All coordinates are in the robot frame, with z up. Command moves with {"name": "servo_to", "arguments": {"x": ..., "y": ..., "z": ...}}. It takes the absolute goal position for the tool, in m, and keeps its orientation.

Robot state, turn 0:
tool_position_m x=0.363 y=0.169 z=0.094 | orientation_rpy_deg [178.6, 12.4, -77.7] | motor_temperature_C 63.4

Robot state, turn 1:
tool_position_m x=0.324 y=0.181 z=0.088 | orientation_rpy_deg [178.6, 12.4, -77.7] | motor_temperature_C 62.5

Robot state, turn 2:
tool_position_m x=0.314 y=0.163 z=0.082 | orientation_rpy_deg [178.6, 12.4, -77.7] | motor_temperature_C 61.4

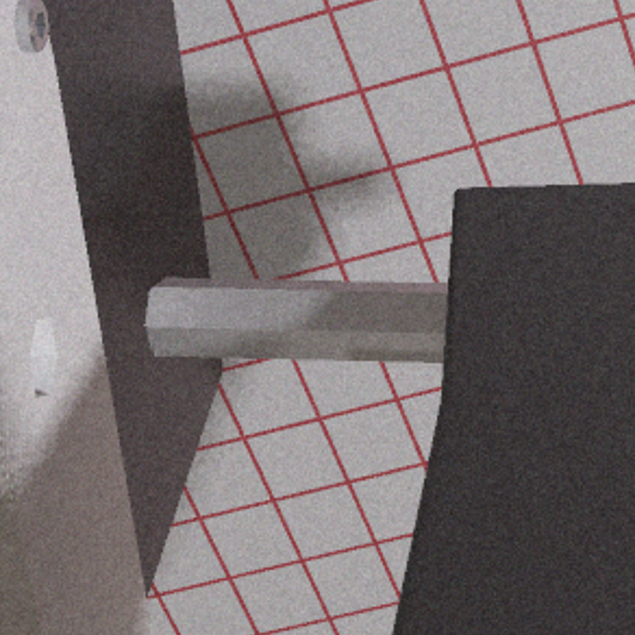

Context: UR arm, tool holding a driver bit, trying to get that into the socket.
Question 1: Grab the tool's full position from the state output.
x=0.314 y=0.163 z=0.082
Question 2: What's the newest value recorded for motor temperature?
61.4 C
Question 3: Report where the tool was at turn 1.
x=0.324 y=0.181 z=0.088
